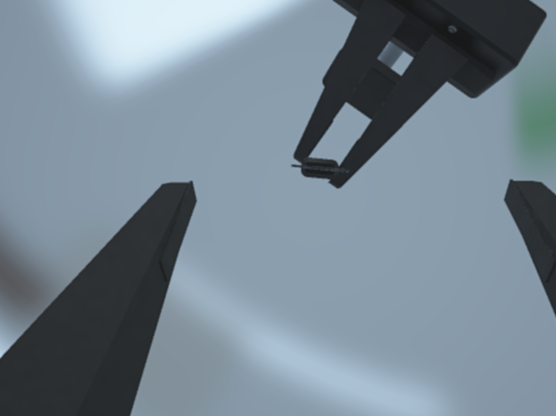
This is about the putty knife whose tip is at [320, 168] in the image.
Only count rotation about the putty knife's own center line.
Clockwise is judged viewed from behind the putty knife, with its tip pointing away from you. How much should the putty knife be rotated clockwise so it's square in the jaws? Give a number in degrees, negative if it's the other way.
-29
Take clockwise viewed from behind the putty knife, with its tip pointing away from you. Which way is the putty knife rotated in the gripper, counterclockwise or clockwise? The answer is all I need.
clockwise
